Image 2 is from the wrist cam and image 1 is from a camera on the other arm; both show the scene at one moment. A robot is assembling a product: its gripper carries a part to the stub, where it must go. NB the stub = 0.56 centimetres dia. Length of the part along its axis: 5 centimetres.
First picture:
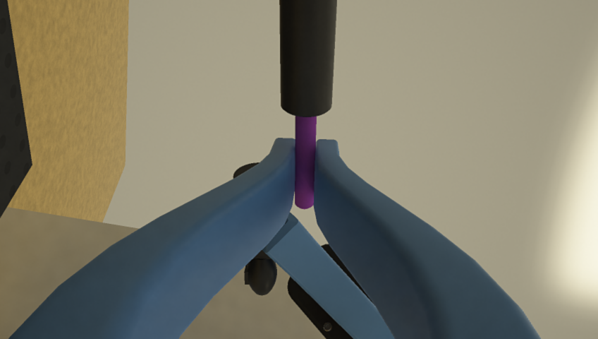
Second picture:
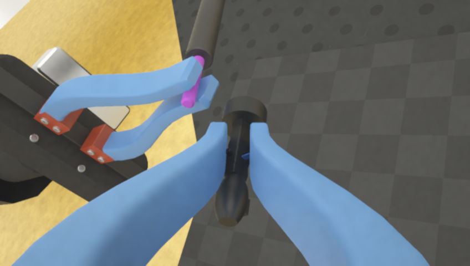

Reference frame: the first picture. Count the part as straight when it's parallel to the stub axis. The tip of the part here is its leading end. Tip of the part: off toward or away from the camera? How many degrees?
Away, 4°

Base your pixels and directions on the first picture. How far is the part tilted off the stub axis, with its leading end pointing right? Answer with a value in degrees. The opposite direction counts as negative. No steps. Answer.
1

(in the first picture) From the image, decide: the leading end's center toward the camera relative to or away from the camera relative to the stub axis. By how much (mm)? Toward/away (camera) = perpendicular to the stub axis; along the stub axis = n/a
20 mm away

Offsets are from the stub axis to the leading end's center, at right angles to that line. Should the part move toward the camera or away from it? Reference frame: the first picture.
toward
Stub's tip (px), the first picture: [304, 205]
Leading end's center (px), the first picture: [259, 174]
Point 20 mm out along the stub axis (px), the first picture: [303, 255]
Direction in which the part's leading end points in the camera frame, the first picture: [0.02, -0.88, -0.48]
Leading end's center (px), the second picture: [245, 111]
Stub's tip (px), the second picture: [187, 104]
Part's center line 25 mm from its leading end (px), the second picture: [237, 160]
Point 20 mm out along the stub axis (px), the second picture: [178, 139]
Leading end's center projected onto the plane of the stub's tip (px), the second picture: [245, 107]
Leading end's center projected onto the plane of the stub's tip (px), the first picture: [259, 169]

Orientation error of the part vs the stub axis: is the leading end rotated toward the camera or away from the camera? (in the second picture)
Toward

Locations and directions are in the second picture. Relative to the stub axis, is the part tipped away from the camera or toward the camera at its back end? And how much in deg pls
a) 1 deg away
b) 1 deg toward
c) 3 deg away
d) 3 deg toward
c
